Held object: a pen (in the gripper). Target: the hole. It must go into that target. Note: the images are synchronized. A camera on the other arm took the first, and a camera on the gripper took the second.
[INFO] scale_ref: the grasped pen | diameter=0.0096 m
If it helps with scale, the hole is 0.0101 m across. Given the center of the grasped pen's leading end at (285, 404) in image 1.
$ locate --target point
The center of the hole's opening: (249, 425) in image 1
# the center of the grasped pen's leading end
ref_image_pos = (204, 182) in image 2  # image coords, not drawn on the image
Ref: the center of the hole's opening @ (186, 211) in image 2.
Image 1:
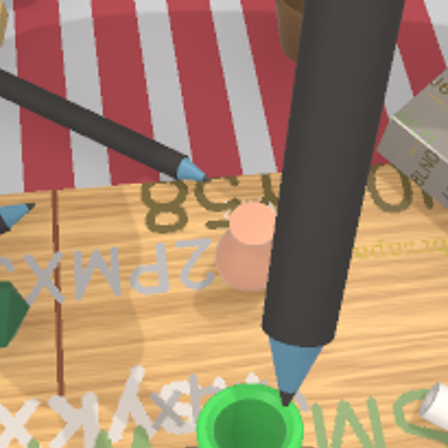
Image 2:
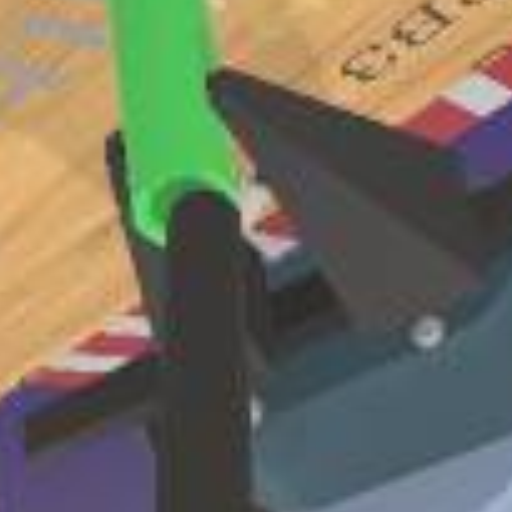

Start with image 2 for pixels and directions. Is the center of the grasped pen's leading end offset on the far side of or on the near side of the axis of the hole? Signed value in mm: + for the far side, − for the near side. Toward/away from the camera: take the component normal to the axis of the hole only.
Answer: -5
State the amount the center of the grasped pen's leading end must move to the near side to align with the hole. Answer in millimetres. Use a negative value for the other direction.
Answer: -5
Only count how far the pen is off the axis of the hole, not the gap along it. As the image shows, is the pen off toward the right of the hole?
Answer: Yes
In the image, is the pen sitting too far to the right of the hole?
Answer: Yes
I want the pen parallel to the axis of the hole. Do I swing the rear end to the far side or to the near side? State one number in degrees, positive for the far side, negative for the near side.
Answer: +23
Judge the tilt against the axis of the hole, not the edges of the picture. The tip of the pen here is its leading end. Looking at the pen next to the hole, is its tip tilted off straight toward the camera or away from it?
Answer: Its tip is tilted off away from the camera.
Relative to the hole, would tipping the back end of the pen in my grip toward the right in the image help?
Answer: Yes
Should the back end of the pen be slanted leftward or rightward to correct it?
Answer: It should be slanted rightward.
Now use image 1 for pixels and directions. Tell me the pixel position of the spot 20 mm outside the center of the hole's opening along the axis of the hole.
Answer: (249, 329)
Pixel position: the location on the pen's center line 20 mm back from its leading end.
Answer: (308, 270)
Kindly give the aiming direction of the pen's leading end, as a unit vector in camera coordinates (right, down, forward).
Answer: [-0.11, 0.87, 0.47]
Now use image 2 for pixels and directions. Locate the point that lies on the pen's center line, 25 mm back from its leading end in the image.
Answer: (204, 276)
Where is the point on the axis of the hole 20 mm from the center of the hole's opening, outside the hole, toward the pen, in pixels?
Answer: (202, 330)
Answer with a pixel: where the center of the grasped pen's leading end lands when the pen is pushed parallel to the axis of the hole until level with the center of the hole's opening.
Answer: (204, 181)
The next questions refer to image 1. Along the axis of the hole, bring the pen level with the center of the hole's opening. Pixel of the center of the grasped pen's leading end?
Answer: (285, 405)
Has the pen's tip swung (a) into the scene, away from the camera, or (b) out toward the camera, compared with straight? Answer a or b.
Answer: b
